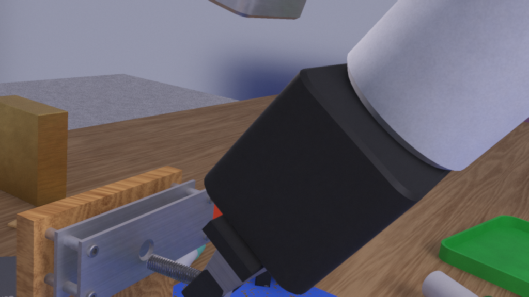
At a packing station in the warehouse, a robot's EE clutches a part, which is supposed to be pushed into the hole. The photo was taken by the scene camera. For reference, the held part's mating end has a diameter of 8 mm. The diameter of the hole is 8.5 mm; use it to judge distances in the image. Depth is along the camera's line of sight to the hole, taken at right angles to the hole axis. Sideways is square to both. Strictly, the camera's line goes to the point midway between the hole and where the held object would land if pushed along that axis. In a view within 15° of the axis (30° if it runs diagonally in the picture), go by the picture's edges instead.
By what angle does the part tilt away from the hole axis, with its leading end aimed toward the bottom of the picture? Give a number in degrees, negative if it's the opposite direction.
1
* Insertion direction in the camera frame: [-0.87, -0.22, 0.44]
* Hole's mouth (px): [146, 249]

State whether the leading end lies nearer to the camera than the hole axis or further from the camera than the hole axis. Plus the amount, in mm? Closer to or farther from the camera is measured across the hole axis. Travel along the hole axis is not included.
Further, 2.6 mm

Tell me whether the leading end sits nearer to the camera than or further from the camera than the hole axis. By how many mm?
Further, 2.6 mm
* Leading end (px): [150, 261]

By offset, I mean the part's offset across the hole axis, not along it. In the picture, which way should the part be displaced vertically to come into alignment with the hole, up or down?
Up

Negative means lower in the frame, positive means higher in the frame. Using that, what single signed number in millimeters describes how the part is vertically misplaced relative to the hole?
-4.2 mm
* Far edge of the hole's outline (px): [151, 251]

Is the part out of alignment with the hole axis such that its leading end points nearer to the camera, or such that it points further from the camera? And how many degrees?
Nearer, 2°
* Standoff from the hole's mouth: 3.0 mm
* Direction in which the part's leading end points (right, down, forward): [-0.88, -0.22, 0.42]
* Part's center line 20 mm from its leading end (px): [185, 274]
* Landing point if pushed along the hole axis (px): [146, 259]
